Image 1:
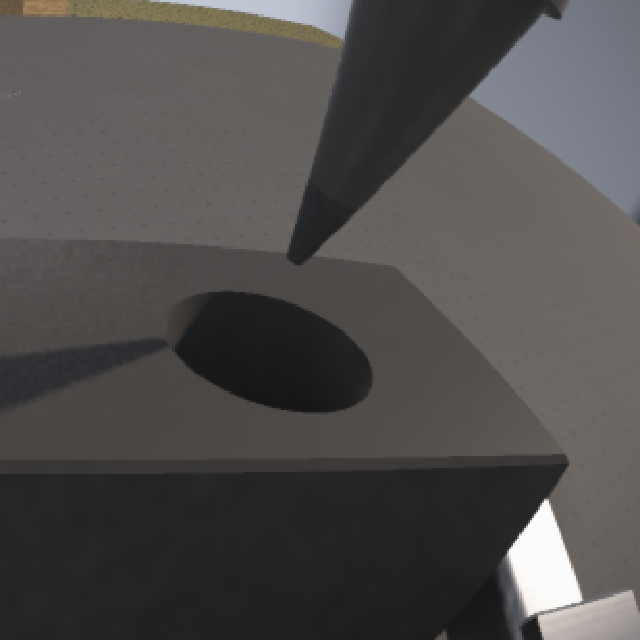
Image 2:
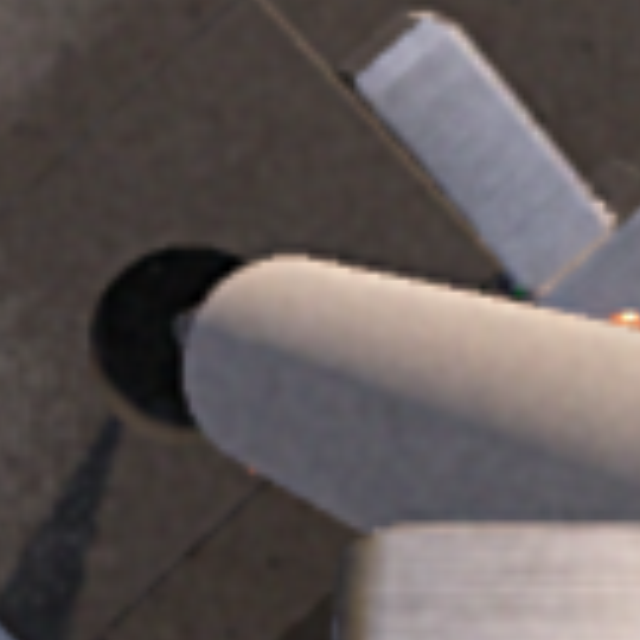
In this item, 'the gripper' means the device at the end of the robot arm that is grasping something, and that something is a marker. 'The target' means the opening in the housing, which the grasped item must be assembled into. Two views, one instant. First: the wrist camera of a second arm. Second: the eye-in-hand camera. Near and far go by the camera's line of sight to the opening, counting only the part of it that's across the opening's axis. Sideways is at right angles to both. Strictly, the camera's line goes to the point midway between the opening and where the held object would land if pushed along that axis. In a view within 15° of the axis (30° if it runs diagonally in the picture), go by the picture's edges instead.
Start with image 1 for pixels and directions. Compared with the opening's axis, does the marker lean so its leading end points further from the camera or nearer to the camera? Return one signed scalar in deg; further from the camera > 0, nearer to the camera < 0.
5
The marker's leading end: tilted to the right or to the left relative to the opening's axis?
Left
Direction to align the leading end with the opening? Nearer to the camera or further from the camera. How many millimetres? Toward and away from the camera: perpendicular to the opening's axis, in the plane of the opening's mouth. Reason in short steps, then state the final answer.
Leading end at [294, 259], opening at [270, 343]
Gap along the axis ≈ 6.2 mm
Pushed straight in, it lands at [275, 330]
Its miss has a component of 13.7 px further from the camera
Scale that way ≈ 5.93 px/mm
Offset = 13.7 / 5.93 = 2.3 mm
So: Nearer, 2.3 mm
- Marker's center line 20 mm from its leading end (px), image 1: [425, 24]
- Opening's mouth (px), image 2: [188, 345]
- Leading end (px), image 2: [181, 325]
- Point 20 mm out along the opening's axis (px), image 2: [185, 374]
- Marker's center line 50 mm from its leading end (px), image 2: [436, 421]
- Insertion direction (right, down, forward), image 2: [-0.13, -0.27, 0.95]
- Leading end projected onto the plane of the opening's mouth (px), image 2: [182, 318]
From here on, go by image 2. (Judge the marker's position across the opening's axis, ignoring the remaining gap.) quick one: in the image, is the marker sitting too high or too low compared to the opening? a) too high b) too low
a
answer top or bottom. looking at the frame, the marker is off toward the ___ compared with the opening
top
